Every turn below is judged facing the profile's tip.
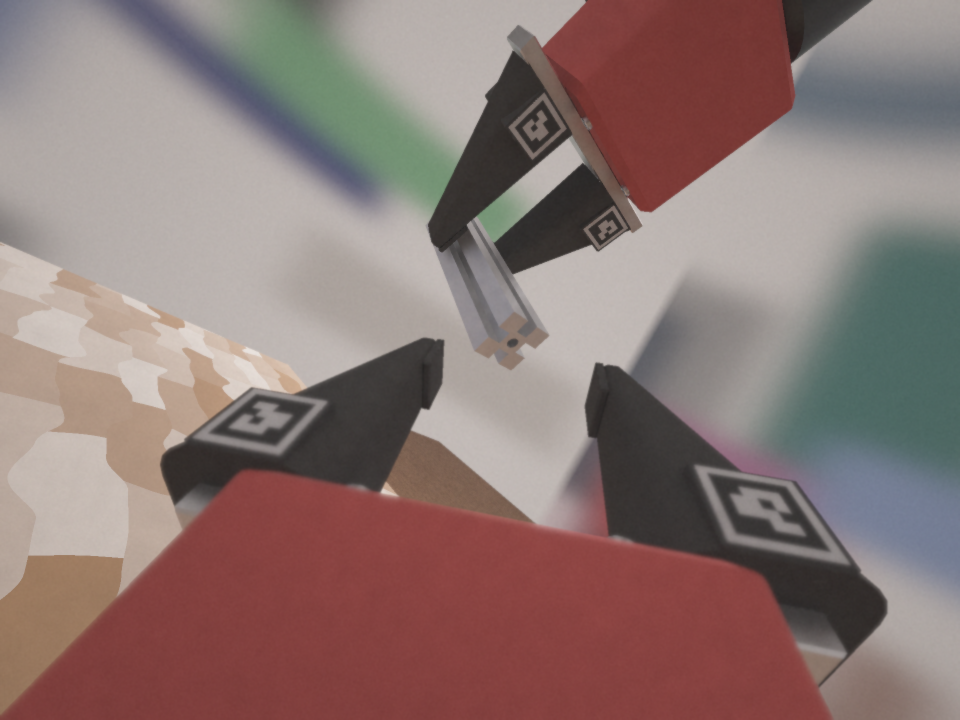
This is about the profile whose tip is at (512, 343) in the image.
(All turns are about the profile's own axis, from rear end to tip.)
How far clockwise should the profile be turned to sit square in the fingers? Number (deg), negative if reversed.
5

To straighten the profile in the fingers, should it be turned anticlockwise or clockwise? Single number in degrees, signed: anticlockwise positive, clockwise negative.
-5
